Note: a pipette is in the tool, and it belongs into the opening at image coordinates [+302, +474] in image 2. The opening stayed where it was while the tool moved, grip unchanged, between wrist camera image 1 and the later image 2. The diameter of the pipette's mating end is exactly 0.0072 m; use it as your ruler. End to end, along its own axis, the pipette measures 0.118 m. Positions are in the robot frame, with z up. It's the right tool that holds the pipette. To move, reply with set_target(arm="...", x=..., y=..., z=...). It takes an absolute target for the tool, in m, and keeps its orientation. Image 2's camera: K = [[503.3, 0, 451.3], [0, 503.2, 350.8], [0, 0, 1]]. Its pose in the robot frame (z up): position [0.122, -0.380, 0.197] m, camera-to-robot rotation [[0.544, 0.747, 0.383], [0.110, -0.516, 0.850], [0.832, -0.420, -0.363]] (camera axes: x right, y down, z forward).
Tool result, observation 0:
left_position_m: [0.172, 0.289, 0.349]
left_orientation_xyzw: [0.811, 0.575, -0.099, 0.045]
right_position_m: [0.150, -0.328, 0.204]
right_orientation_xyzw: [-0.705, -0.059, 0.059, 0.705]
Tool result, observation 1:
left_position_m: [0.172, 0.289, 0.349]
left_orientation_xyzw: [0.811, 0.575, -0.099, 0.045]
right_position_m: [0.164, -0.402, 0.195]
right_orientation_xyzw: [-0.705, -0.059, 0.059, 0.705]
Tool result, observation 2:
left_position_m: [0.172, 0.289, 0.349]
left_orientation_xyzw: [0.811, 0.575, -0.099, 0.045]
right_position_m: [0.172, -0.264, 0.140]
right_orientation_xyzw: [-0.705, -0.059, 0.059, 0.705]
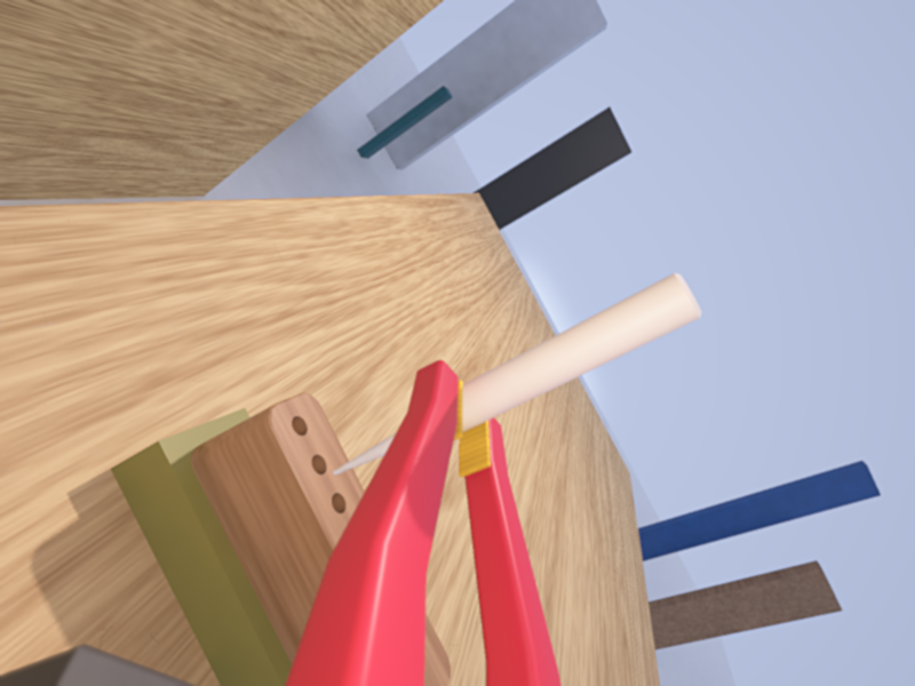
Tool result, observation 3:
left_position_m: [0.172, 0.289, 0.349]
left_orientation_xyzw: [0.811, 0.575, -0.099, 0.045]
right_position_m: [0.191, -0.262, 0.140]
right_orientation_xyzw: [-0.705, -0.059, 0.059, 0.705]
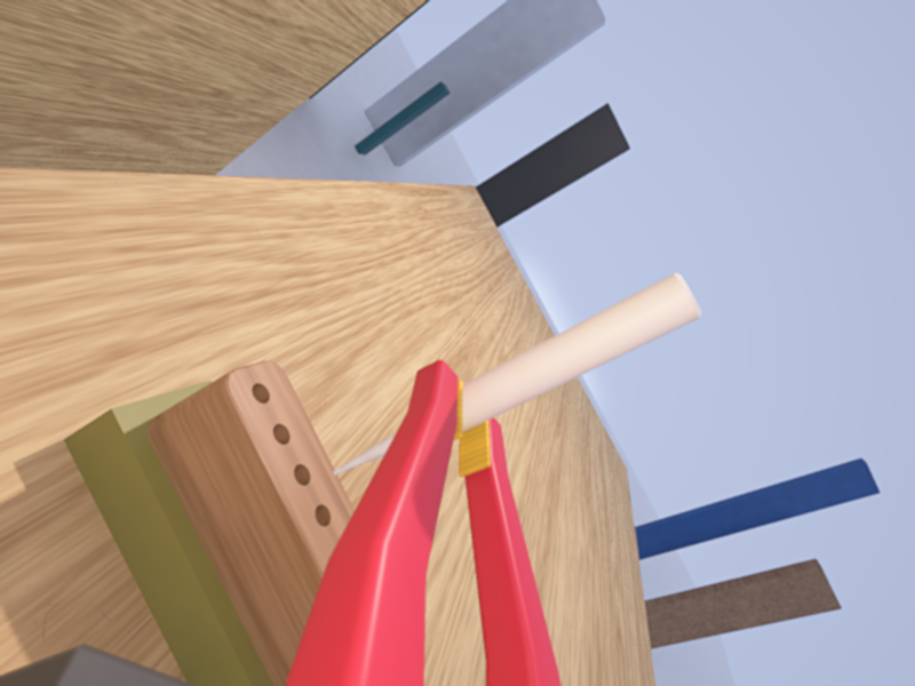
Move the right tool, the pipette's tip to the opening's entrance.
set_target(arm="right", x=0.190, y=-0.256, z=0.123)
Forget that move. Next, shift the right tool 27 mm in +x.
set_target(arm="right", x=0.218, y=-0.262, z=0.140)
